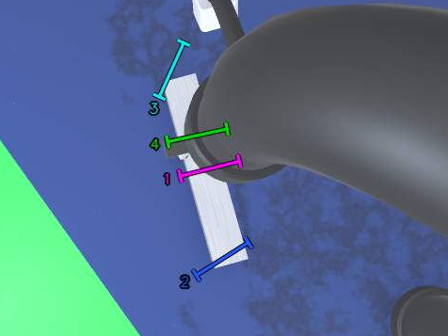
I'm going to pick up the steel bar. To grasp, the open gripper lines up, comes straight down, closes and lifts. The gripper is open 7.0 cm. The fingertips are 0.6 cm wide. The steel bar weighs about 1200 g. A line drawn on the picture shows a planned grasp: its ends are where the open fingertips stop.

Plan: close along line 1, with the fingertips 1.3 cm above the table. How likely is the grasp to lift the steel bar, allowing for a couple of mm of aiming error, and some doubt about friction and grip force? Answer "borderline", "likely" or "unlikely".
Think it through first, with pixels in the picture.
Open fingertips: (180, 176) and (239, 161)
Way in: clear.
The fingers overlap it by 0.5 cm from their tips.
Width at the pads: 3.8 cm
Once gripped, the pads press on it head-on.
Weight: about 1200 g
Center of mass: (204, 170), 0.0 cm horizontally from the middle of where it's gripped
The pads can hold that.
Answer: likely
